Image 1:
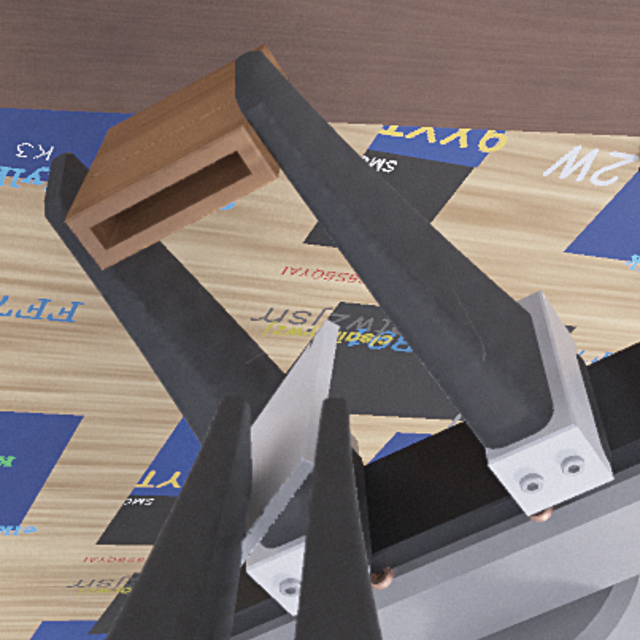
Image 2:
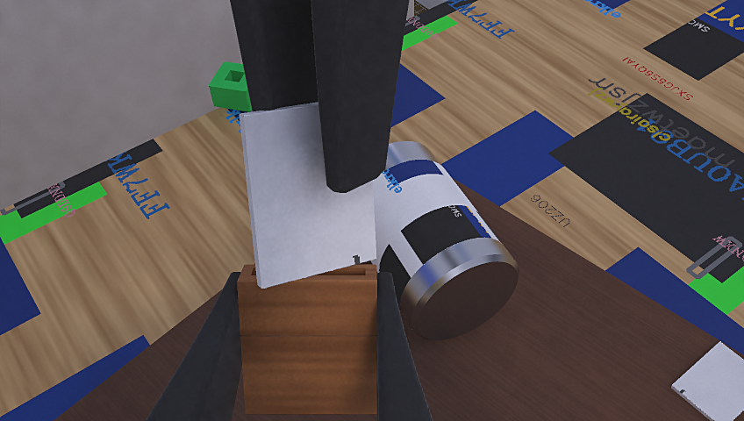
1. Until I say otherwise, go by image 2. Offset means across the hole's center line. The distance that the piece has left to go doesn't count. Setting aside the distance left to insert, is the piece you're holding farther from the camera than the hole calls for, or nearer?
Nearer

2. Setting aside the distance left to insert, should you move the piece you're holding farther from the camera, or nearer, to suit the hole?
Farther

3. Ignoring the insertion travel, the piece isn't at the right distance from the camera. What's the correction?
Move it farther from the camera.

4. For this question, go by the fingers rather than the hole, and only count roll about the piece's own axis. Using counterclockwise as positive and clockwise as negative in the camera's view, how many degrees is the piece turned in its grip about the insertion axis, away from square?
-30°

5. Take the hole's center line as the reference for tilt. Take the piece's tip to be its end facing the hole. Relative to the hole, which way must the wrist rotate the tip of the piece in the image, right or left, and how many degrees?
Left, 3 degrees

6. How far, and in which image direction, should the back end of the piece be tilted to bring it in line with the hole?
3° to the right

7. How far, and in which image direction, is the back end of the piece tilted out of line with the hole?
3° to the left

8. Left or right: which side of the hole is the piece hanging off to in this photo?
right

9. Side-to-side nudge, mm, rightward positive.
-2.1 mm

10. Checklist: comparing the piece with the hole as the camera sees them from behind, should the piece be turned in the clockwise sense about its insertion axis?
Yes

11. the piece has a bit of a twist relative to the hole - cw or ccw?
ccw
